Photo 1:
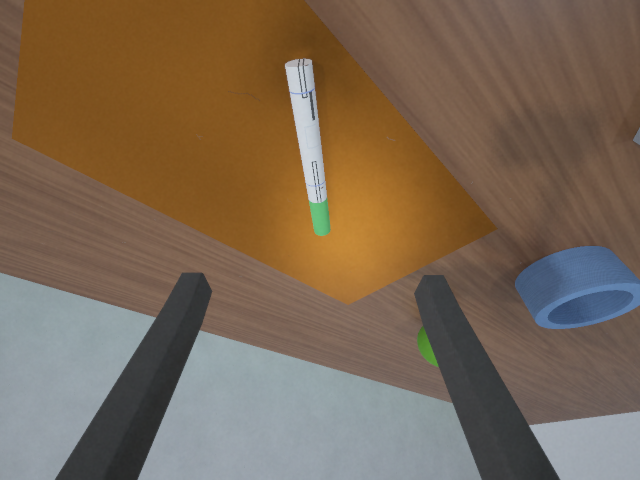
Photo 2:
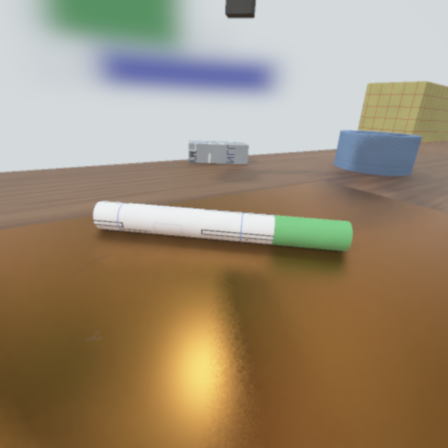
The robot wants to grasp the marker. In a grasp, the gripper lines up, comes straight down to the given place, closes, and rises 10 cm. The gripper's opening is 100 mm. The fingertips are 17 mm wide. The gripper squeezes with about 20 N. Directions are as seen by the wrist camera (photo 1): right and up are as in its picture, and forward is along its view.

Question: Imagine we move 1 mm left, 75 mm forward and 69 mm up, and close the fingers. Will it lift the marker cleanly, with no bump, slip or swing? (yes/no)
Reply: no

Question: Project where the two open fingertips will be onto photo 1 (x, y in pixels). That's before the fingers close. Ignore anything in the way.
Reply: (248, 174) and (381, 177)

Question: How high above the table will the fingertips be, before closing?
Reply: 19 mm

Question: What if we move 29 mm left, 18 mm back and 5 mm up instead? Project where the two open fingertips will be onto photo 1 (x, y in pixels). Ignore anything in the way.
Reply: (118, 278) and (363, 280)

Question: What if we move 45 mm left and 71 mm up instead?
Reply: (111, 132) and (323, 137)
